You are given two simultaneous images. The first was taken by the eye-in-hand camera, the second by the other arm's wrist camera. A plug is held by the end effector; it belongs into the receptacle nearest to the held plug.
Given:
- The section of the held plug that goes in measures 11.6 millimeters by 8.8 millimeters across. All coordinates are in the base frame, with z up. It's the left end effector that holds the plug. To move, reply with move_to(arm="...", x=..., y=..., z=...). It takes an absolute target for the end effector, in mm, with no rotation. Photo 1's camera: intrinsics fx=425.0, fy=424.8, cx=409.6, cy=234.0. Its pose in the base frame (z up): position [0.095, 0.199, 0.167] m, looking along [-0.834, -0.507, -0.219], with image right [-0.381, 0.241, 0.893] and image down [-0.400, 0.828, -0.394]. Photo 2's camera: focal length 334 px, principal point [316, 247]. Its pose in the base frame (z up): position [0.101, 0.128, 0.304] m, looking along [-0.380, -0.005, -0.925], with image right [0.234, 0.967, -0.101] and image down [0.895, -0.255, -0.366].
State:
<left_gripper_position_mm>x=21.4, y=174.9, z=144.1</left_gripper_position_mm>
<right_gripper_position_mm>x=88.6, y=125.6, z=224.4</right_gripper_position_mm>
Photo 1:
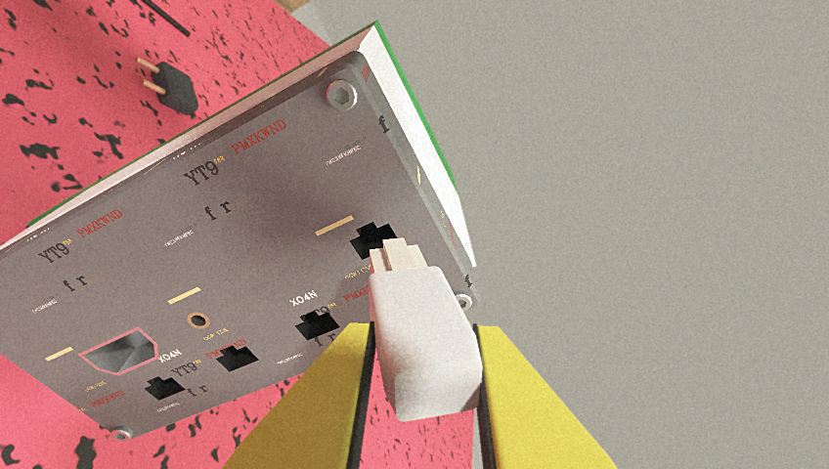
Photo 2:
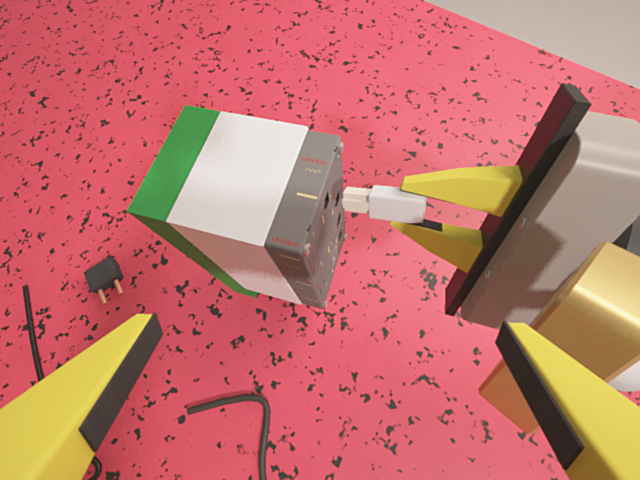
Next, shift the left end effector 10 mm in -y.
move_to(arm="left", x=21.4, y=164.9, z=144.1)
